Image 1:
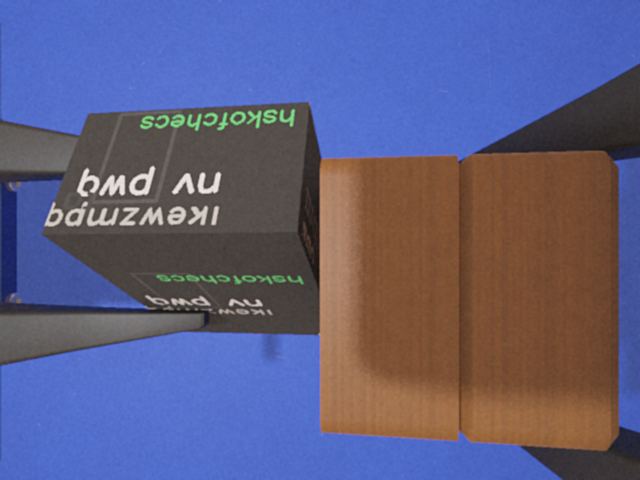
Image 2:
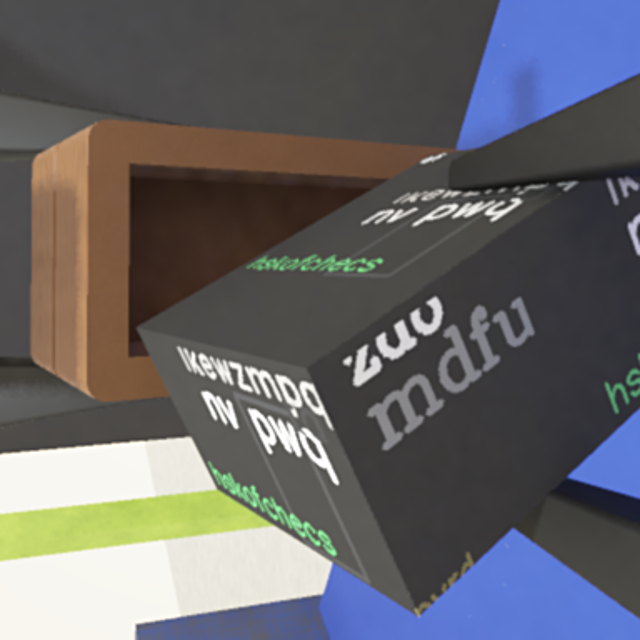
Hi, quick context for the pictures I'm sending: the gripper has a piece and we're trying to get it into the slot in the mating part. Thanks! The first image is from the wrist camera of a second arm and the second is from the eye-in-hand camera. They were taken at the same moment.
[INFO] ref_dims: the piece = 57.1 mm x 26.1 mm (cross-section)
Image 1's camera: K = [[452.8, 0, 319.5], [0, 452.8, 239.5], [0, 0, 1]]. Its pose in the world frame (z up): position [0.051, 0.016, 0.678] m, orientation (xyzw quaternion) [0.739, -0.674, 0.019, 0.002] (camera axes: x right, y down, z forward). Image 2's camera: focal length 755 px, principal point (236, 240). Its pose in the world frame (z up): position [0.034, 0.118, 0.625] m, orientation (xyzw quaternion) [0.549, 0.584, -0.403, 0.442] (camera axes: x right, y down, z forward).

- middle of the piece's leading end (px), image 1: (325, 241)
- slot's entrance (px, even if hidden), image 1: (344, 276)
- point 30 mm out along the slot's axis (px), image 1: (210, 275)
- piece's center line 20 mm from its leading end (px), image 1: (237, 241)
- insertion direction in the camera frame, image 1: [0.99, 0.00, -0.15]
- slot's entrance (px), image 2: (305, 260)
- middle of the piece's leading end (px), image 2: (330, 309)
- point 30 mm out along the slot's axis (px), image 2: (436, 261)
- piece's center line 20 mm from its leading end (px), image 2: (417, 318)
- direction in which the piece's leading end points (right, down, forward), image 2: [-0.45, 0.02, 0.89]
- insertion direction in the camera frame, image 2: [-0.45, 0.02, 0.89]
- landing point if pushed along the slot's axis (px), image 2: (315, 307)
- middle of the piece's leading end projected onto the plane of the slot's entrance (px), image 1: (345, 241)
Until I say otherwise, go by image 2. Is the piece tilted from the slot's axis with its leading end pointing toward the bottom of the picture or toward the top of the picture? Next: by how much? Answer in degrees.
0.4° down
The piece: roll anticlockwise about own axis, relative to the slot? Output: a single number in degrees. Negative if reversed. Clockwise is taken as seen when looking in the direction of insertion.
+27.3
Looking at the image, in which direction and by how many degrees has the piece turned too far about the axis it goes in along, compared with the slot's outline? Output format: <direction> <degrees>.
counterclockwise 27.3
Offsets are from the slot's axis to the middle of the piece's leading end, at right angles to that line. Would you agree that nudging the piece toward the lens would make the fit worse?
No
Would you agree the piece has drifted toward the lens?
No
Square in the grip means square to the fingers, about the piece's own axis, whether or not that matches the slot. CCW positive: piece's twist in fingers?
+27.3°
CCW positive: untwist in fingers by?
-27.3°
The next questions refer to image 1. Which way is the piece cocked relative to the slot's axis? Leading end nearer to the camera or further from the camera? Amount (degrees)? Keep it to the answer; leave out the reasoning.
0.0°
